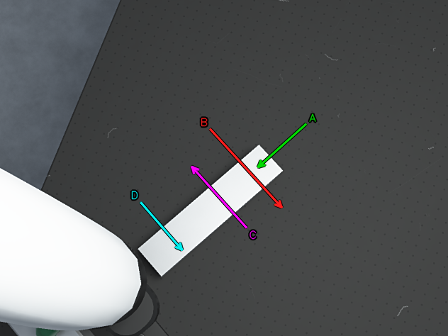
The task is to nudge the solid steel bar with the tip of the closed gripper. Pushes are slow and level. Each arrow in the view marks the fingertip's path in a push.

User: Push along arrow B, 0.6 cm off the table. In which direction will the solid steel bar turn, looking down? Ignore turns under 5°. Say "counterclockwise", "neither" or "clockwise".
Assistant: clockwise
